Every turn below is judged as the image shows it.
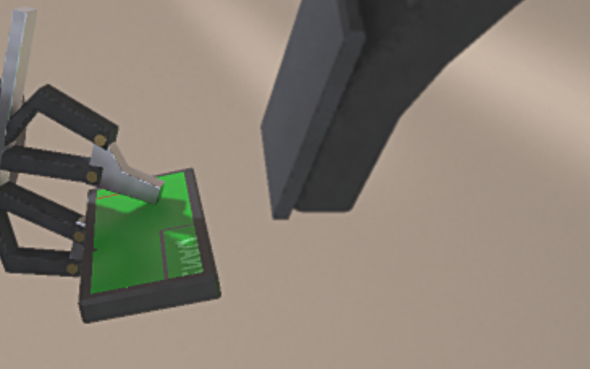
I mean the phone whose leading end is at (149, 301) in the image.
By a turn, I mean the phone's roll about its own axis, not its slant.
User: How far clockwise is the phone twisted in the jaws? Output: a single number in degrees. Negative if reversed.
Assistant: -24
